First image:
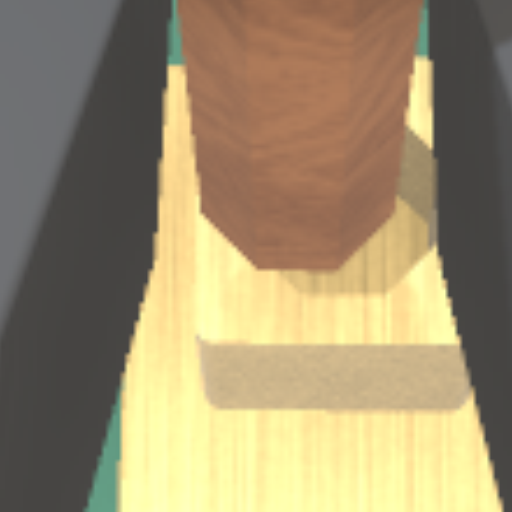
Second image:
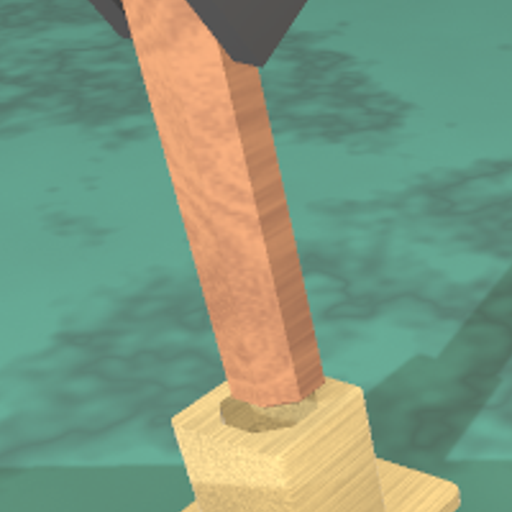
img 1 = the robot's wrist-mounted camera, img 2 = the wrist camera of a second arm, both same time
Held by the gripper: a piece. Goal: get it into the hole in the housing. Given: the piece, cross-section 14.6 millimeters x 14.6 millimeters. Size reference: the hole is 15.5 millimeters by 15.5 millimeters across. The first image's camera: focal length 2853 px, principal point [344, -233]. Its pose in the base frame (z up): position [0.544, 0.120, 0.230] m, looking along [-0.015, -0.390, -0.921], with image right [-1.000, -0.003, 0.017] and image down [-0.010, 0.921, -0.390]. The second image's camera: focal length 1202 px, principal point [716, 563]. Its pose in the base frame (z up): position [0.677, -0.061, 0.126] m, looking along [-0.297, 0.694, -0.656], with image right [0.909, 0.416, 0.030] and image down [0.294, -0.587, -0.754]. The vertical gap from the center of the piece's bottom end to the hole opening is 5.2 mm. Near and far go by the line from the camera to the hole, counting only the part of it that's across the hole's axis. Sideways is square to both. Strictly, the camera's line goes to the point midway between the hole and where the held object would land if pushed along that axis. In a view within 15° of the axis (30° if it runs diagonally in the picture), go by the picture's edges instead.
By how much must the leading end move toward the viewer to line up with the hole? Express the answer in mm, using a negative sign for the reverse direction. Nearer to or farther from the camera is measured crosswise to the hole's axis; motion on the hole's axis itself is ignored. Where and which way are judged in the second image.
-2.7
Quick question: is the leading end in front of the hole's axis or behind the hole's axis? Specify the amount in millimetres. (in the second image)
2.7 mm in front
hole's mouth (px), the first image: [342, 197]
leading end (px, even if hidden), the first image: [297, 178]
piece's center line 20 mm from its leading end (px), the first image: [298, 105]
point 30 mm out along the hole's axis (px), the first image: [350, 88]
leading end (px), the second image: [278, 384]
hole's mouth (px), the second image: [268, 405]
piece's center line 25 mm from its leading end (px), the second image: [244, 243]
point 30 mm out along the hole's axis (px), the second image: [226, 239]
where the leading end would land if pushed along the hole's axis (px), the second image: [285, 410]
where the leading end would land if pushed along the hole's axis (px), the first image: [297, 195]
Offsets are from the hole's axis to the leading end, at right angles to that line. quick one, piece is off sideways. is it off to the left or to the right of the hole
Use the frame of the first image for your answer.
to the left
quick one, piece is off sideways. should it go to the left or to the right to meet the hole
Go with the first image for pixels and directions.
to the right
